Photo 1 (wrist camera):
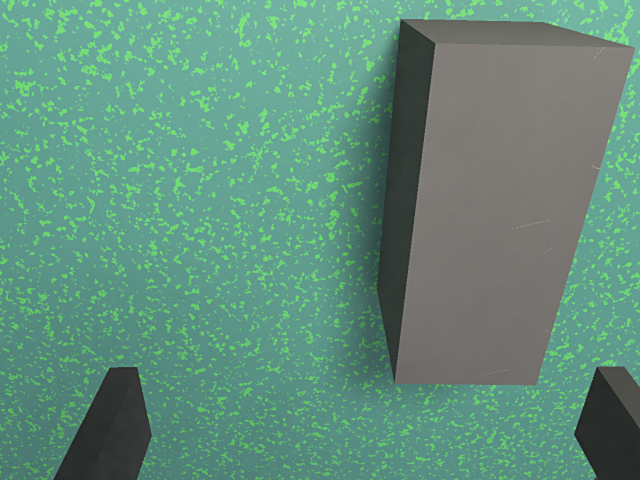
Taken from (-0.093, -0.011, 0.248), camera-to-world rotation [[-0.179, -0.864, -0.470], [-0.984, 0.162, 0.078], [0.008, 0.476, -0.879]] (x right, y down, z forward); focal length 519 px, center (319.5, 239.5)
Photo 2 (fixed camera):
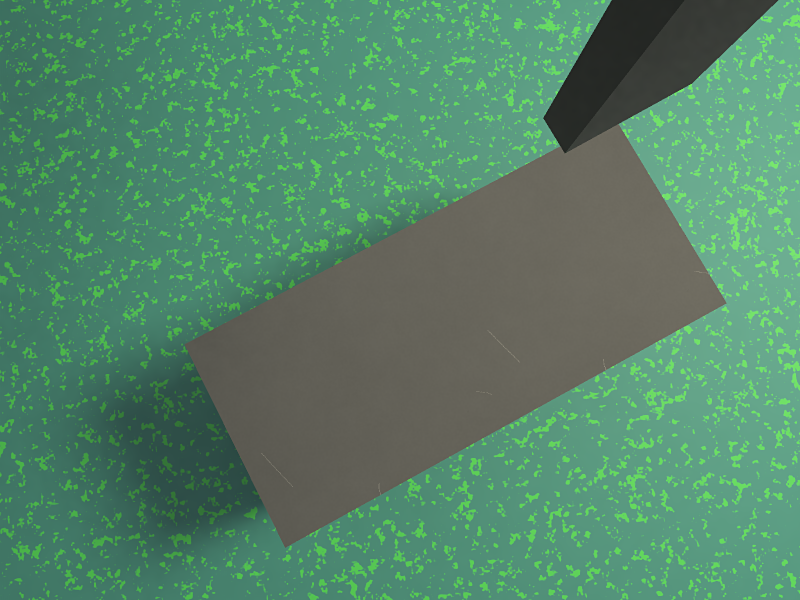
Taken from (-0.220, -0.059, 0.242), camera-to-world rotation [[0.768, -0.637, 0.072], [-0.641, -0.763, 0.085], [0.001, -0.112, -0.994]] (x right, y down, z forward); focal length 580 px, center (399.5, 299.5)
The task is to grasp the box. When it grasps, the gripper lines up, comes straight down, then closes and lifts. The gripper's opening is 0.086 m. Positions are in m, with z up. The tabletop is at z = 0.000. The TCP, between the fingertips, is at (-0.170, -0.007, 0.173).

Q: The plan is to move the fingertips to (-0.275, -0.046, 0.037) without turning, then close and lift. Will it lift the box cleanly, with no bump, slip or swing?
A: Yes.

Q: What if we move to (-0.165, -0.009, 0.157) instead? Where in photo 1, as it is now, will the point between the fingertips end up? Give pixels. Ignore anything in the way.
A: (363, 326)

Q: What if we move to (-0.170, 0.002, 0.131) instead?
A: (317, 287)

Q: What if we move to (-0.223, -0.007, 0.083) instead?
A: (364, 327)

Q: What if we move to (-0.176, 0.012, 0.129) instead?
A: (288, 305)

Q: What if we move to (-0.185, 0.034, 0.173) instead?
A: (186, 473)

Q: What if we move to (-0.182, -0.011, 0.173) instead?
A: (390, 436)

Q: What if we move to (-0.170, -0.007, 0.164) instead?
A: (361, 365)
